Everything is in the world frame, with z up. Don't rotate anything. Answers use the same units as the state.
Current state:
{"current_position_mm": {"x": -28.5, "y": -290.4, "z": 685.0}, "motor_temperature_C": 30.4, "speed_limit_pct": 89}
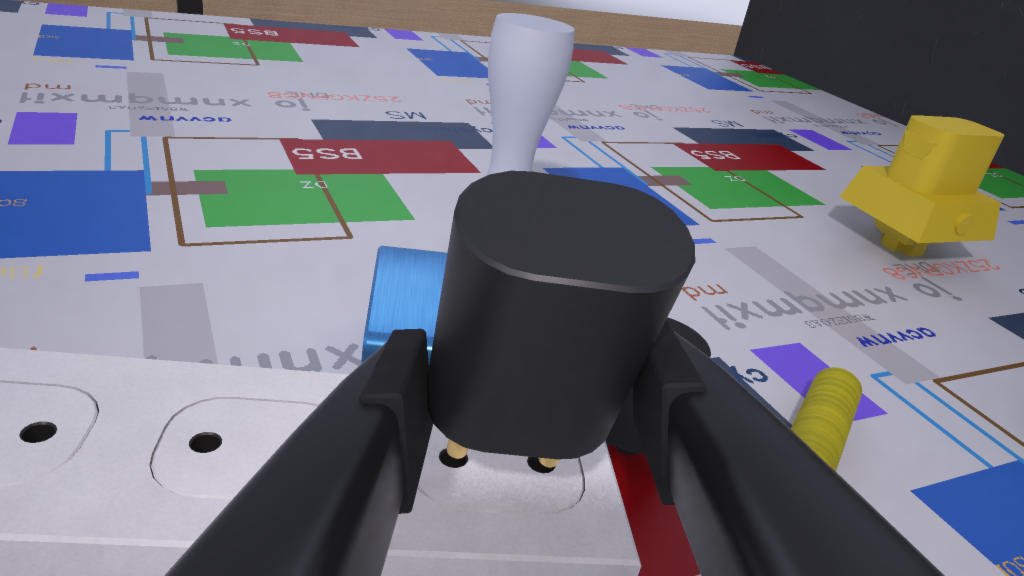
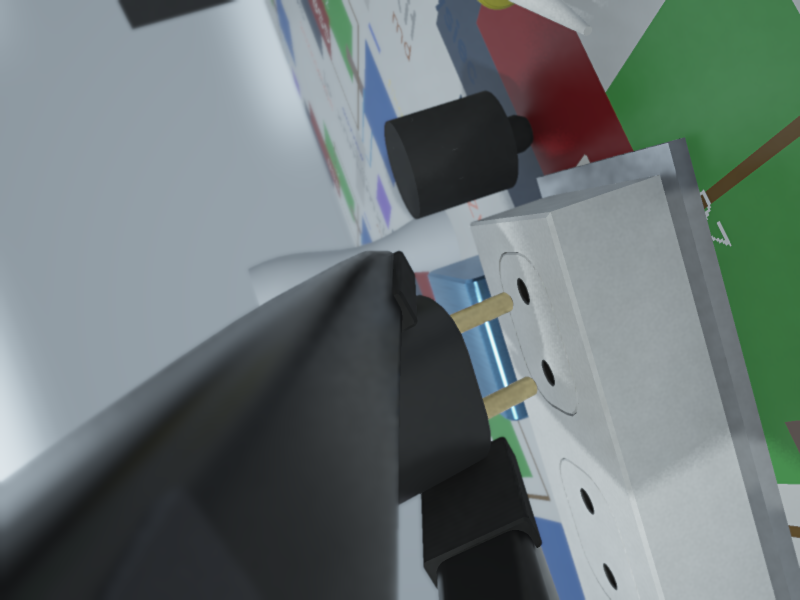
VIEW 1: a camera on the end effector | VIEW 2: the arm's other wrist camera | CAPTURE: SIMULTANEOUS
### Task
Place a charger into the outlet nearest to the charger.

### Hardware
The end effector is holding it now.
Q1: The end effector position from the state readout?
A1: {"x": -28.5, "y": -290.4, "z": 685.0}

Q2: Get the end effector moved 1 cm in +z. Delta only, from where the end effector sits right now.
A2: {"x": 0.0, "y": 0.0, "z": 10.0}

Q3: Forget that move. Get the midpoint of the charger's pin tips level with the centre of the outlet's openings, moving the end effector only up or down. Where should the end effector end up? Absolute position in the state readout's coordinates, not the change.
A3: {"x": -28.5, "y": -290.4, "z": 679.7}
